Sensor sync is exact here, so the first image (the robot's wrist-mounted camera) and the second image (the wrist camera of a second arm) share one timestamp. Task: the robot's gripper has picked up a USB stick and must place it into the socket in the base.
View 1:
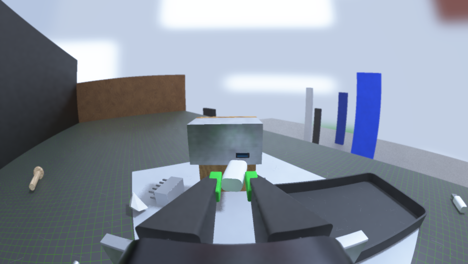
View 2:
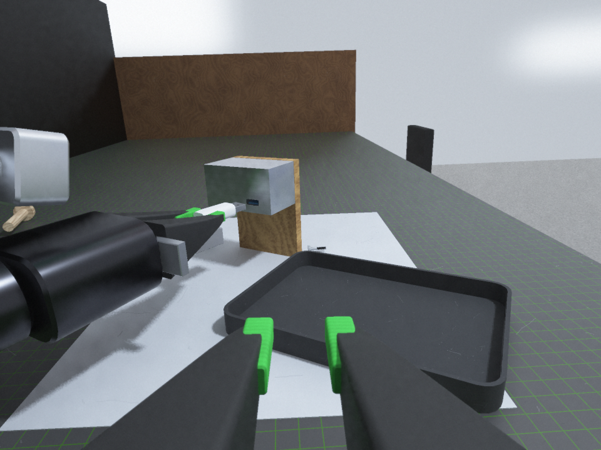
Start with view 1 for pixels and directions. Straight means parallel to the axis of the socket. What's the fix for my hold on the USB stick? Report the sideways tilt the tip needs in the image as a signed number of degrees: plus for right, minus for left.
-9°

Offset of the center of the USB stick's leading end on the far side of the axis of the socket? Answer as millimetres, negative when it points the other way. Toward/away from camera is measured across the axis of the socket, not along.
-0.5
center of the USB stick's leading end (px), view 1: (239, 160)
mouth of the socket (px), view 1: (242, 155)
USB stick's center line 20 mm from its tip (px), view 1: (236, 170)
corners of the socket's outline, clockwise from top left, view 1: (235, 153), (249, 152), (249, 158), (235, 158)
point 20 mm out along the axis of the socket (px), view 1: (243, 164)
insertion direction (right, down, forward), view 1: [-0.01, -0.22, 0.98]
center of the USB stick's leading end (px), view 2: (240, 205)
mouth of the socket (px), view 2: (252, 202)
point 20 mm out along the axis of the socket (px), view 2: (237, 208)
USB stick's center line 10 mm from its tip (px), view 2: (231, 208)
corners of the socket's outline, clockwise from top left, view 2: (246, 198), (258, 200), (259, 206), (246, 204)
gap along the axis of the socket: 11.9 mm
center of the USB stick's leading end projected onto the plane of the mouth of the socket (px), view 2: (249, 202)
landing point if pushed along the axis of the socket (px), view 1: (239, 155)
